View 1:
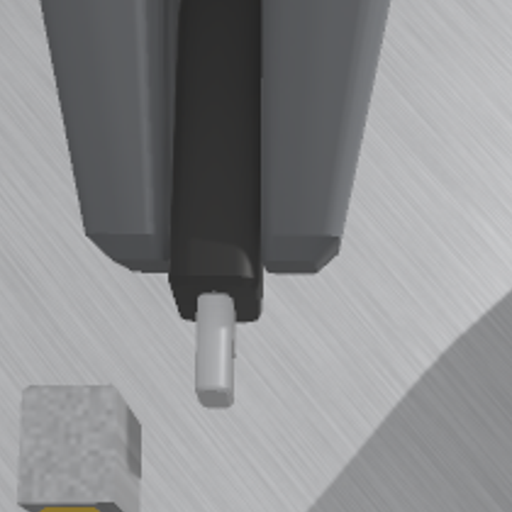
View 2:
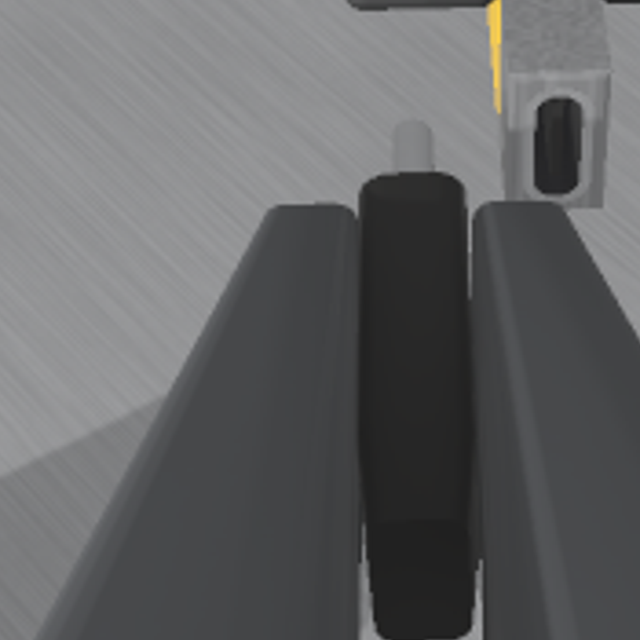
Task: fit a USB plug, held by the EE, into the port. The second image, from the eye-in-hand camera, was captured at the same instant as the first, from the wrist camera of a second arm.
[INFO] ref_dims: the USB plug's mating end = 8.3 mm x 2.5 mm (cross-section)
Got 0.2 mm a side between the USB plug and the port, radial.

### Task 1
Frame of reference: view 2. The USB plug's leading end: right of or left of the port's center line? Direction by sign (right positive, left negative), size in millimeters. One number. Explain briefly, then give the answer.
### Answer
Tip at (414, 167), port at (557, 146)
Gap along the axis ≈ 0.4 mm
Pushed straight in, it lands at (414, 162)
Its miss has a component of 144.3 px left
Scale that way ≈ 15.85 px/mm
Offset = 144.3 / 15.85 = 9.1 mm
So: -9.1
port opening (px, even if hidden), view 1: (85, 403)
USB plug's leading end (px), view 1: (214, 399)
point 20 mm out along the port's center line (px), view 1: (94, 143)
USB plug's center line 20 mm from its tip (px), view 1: (221, 136)
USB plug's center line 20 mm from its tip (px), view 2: (418, 398)
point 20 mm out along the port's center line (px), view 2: (585, 389)
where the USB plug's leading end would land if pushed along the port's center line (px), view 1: (214, 405)
